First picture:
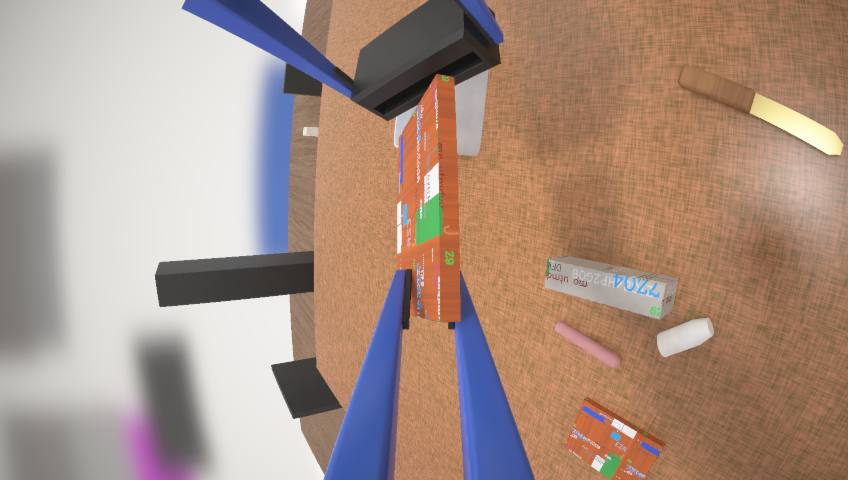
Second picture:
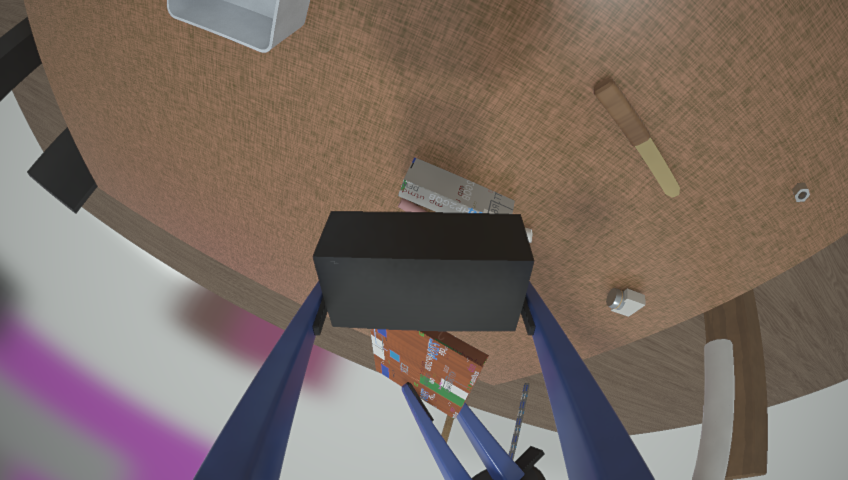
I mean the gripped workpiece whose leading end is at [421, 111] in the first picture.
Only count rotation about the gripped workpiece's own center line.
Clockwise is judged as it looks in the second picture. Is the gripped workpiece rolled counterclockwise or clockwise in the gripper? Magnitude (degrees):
17.4° counterclockwise
